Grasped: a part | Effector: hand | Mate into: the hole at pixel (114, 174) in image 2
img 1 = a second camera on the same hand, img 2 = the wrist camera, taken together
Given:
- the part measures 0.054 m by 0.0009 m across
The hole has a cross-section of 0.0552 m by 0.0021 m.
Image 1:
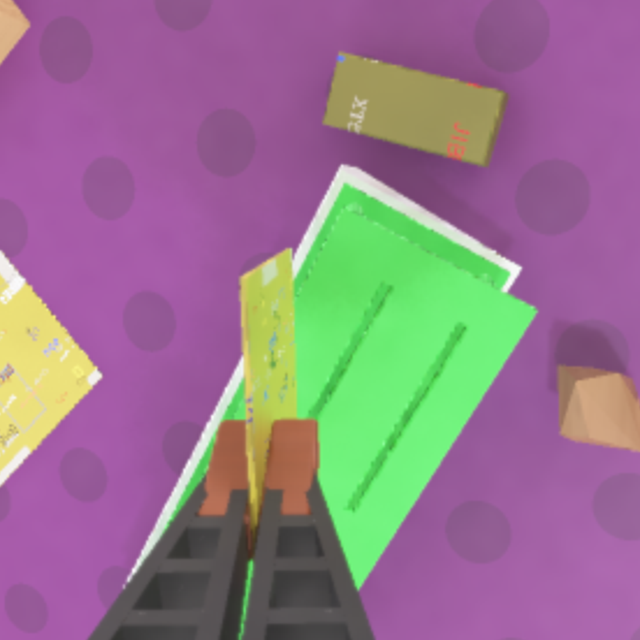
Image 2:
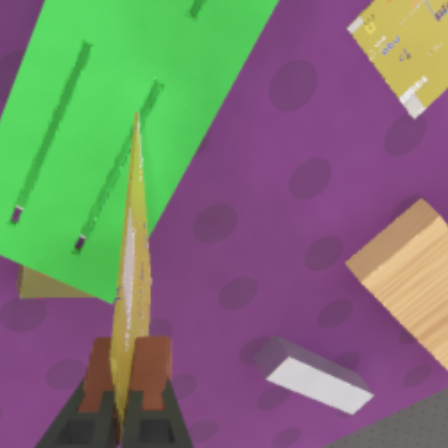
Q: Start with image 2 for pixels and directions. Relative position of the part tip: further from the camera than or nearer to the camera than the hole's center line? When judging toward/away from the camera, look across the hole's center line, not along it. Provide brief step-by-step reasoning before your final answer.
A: Image 2: tip at [143, 204], hole at [114, 174]
Image 1: tip at [293, 368], hole at [330, 386]
Let g be the gap along the axis, d the offset away from image 2's camera, and s the offset to the right in image 2
s ≈ 9.4 mm
In image 2 it looks 5.6 mm out along the axis: 0.37 g + 0.93 d - 0.06 s = 5.6
In image 1 it looks -3.8 mm out along the axis: 0.36 g - 0.92 d - 0.16 s = -3.8
Solving: g = 5.2 mm, d = 4.5 mm
=> Further
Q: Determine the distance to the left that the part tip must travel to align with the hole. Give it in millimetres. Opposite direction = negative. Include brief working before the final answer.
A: Tip at [143, 204], hole at [114, 174]
Gap along the axis ≈ 5.2 mm
Pushed straight in, it lands at [144, 196]
Its miss has a component of 34.0 px to the right
Scale that way ≈ 3.6 px/mm
Offset = 34.0 / 3.6 = 9.4 mm
=> +9.4
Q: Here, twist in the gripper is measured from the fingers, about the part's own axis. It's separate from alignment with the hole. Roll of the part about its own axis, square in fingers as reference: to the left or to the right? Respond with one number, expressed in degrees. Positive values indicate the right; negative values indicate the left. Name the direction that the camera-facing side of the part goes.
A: 0
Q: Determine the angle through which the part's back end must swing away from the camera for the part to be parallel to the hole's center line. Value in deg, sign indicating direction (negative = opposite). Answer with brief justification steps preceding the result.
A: Tip at [143, 204]
50 mm back along its center line: [135, 328]
If it were straight, that would be at [131, 296]
The difference has a component of 32.4 px further from the camera
At about 3.85 px/mm, that's 32.4 / 3.85 = 8.4 mm
Its back end leans asin(8.4 / 50) = 10° that way, so its tip points nearer to the camera
=> -10
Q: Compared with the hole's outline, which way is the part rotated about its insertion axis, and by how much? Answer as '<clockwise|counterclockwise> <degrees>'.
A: counterclockwise 29
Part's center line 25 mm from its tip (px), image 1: [285, 390]
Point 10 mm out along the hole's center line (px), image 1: [329, 402]
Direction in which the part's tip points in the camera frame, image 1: [0.02, -0.23, 0.97]
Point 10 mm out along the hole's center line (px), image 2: [111, 188]
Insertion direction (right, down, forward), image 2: [0.01, -0.56, 0.83]
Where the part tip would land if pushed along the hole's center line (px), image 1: [295, 360]
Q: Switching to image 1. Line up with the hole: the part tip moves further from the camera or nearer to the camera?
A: Further
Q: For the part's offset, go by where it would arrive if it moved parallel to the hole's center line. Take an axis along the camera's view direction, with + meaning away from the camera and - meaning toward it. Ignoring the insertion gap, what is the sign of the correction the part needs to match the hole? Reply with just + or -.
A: +
